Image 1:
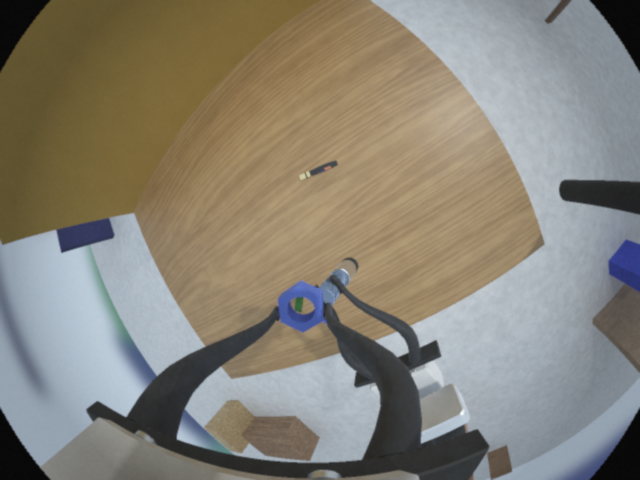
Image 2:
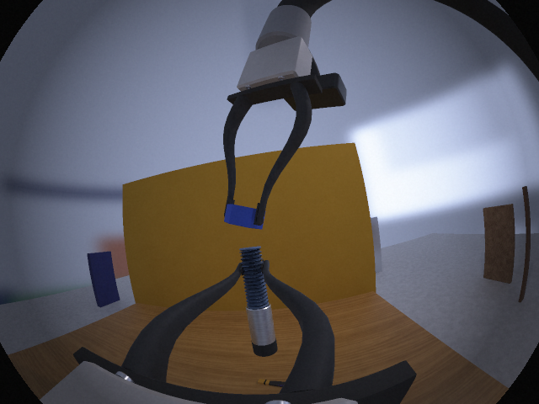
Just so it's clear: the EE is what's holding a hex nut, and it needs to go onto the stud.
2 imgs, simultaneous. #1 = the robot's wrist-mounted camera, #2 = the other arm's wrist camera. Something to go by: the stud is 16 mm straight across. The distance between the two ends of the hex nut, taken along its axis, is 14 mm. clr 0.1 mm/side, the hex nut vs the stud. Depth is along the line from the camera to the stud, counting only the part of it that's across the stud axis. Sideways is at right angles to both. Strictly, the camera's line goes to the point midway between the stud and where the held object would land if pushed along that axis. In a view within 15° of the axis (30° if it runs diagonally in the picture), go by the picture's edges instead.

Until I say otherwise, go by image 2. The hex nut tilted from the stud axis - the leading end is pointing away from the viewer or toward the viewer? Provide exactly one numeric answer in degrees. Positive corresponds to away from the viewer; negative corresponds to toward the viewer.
8

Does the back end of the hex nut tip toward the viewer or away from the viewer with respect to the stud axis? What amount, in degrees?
Toward, 8°

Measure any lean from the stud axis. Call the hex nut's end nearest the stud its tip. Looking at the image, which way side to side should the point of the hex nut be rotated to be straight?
Right

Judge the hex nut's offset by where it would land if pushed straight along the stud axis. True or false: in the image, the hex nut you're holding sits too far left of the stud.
True

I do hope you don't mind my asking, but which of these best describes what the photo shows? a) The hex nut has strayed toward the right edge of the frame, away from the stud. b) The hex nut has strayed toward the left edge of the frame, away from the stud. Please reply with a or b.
b

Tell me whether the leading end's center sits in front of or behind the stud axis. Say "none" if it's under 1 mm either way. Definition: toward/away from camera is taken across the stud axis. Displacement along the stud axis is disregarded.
Behind
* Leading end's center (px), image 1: (303, 302)
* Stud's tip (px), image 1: (323, 298)
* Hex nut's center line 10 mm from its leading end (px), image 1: (301, 308)
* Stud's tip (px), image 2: (250, 247)
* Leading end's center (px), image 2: (242, 225)
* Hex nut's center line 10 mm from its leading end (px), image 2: (245, 212)
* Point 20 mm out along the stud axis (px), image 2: (246, 219)
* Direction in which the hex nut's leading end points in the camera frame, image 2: [-0.19, 0.98, -0.09]
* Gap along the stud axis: 16 mm
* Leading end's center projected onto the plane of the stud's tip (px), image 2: (245, 247)
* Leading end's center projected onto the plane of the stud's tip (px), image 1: (312, 293)

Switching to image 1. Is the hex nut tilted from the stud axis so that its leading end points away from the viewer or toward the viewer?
Away
